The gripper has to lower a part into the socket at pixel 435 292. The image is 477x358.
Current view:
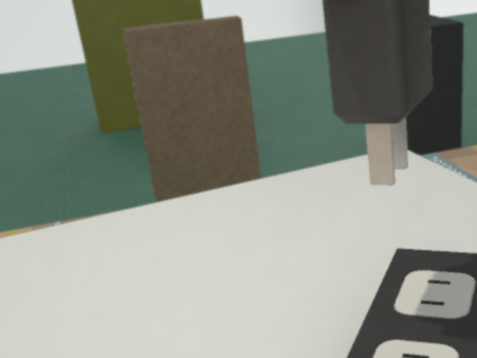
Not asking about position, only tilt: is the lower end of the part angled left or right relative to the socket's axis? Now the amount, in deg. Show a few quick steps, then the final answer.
Lower end at (389, 176)
30 mm back along its center line: (382, 59)
If it were straight, that would be at (386, 60)
The difference has a component of 4.0 px left
At about 4.11 px/mm, that's 4.0 / 4.11 = 1.0 mm
Its back end leans asin(1.0 / 30) = 2° that way, so its lower end points right
=> Right, 2 degrees

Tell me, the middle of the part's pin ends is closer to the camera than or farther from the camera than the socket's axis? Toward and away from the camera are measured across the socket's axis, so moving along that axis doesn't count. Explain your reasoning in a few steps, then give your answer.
Lower end at (389, 176), socket at (435, 292)
Gap along the axis ≈ 40.3 mm
Pushed straight in, it lands at (394, 308)
Its miss has a component of 15.6 px closer to the camera
Scale that way ≈ 1.71 px/mm
Offset = 15.6 / 1.71 = 9.1 mm
=> Closer

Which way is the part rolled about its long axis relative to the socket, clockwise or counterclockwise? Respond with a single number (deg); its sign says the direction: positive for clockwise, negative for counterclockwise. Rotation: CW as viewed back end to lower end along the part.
4

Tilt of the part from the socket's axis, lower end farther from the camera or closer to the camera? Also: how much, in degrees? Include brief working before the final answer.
If it were straight, the part would be seen about 70° from end-on
It's seen about 71° from end-on
Its back end leans 71 - 70 = 1° farther from the camera, so its lower end points closer to the camera
=> Closer, 1 degree

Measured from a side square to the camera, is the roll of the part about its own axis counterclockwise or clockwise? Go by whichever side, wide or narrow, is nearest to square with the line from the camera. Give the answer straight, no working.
Clockwise

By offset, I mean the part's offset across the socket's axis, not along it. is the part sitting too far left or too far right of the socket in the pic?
too far left

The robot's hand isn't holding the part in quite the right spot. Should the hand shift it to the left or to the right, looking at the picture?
It should shift it to the right.
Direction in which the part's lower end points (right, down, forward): [0.10, 0.90, 0.43]
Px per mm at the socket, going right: 3.4
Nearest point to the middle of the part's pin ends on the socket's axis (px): (435, 163)
